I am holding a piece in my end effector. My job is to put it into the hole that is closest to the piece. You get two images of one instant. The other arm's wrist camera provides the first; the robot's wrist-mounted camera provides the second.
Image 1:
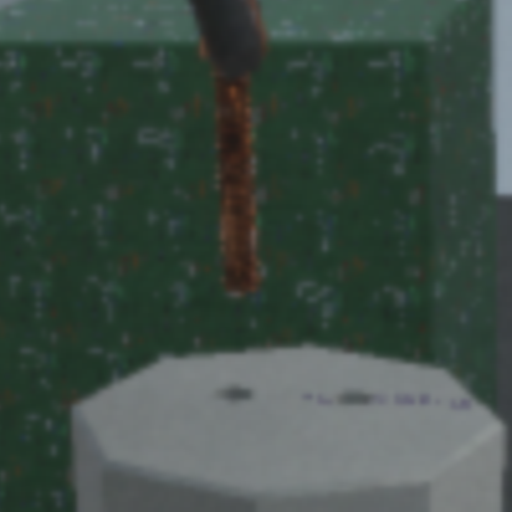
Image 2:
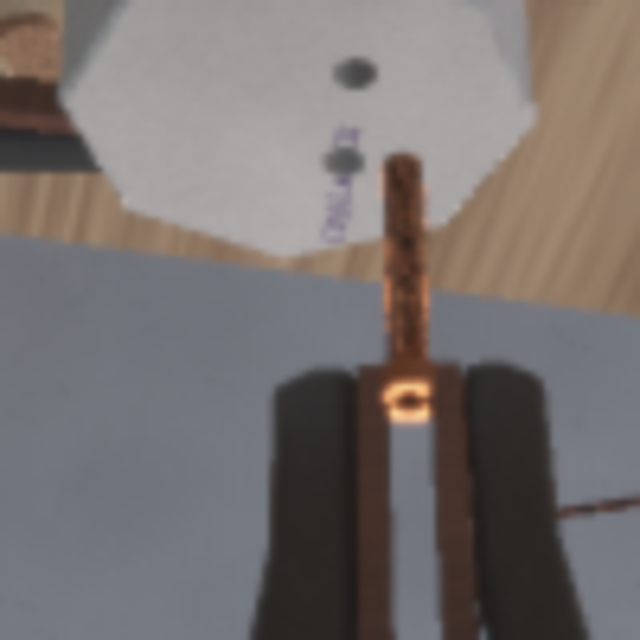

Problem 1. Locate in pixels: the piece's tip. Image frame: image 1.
x=241, y=288
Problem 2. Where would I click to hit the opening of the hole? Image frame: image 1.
x=233, y=394
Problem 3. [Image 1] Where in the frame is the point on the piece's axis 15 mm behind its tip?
x=232, y=103
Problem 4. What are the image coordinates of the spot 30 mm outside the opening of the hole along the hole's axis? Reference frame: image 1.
x=227, y=17
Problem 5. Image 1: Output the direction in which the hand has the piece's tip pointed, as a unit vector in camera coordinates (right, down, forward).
[0.03, 0.90, 0.44]
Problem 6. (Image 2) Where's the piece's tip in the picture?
x=402, y=164
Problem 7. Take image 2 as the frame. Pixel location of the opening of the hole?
x=355, y=74
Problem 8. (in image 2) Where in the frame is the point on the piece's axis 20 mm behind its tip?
x=409, y=390
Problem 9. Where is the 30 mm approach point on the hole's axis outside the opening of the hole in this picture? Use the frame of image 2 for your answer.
x=364, y=417
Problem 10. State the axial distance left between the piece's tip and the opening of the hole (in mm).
8.0 mm
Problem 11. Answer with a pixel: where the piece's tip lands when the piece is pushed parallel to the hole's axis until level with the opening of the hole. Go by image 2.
x=399, y=79
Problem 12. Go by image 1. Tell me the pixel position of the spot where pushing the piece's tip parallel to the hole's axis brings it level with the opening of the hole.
x=243, y=381
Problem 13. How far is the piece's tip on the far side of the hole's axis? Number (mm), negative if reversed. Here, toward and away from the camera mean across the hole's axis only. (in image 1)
3.1
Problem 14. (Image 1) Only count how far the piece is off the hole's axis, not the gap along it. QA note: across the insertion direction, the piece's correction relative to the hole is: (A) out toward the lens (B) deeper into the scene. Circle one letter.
A
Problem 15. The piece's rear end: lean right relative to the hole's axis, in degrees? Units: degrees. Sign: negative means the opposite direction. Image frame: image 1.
-2
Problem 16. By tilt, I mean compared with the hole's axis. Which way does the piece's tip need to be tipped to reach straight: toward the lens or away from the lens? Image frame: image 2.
Toward the lens, by 2°.
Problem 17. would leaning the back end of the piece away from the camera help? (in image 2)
yes
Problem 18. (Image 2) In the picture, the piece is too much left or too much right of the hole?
Too much right
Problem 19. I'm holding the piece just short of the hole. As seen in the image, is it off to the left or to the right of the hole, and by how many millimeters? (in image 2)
To the right, 3.1 mm
